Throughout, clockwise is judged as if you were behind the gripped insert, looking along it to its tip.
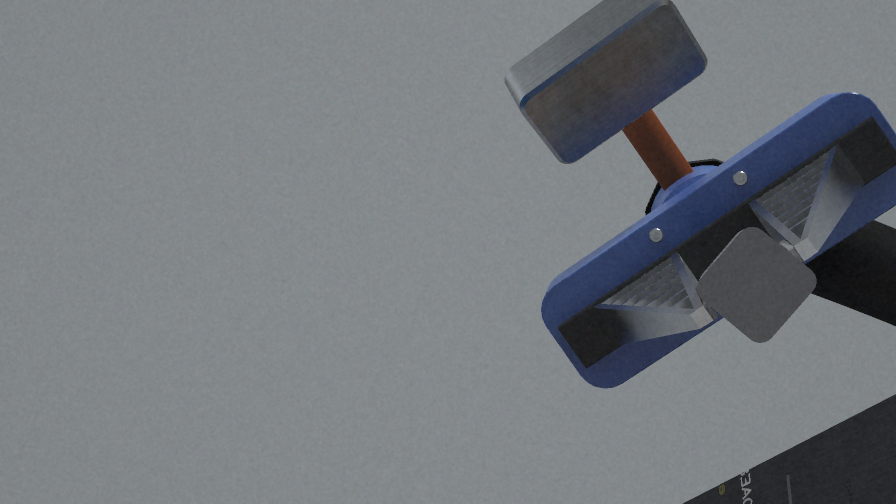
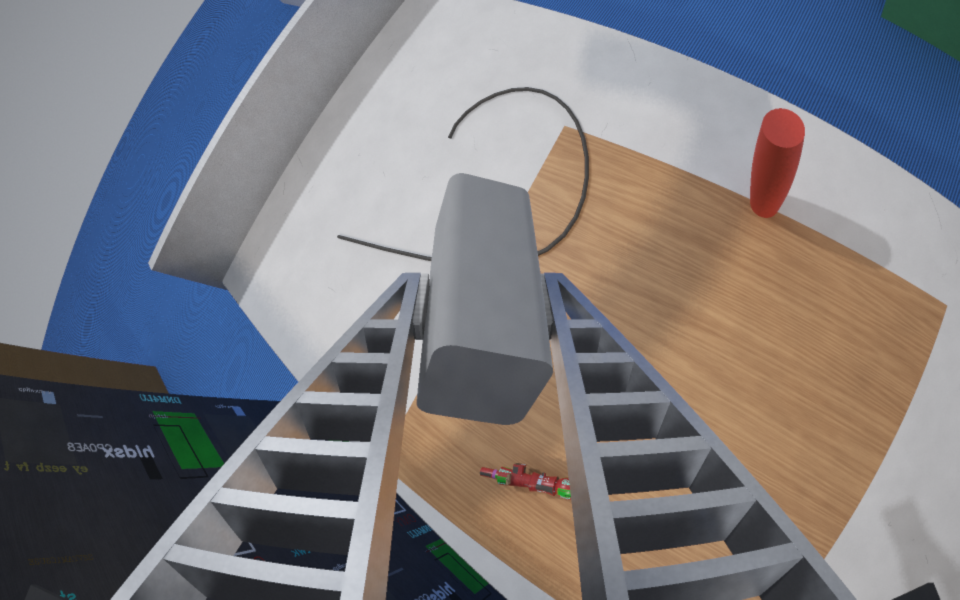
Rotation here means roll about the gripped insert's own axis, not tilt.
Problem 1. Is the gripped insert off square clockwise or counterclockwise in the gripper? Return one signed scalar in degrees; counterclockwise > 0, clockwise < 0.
-16
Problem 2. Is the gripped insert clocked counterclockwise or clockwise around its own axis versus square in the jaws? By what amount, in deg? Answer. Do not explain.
16° clockwise
